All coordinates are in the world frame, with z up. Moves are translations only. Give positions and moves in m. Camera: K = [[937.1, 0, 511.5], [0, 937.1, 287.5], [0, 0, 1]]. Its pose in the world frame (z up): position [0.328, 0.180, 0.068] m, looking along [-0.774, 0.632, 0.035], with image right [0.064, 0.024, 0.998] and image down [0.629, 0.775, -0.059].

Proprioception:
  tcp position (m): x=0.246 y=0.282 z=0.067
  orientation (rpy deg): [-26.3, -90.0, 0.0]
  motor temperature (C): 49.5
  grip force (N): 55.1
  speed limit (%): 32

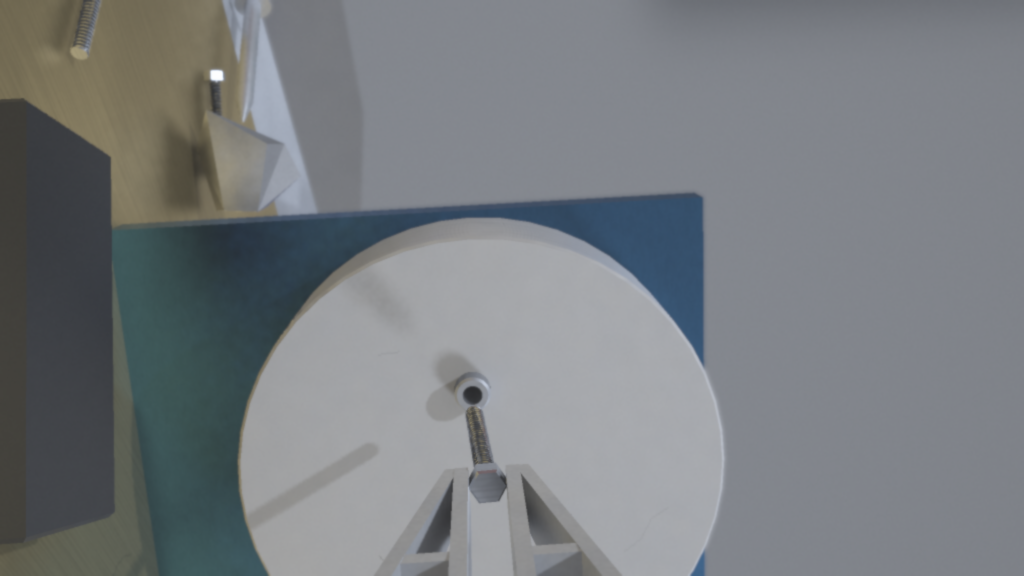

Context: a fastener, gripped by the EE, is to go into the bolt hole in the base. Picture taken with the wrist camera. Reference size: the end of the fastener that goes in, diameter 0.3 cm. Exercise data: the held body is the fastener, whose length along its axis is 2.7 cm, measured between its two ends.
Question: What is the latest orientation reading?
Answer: [-26.3, -90.0, 0.0]
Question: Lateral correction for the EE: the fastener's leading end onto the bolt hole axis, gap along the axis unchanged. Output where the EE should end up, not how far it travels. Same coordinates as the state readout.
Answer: x=0.246 y=0.282 z=0.067
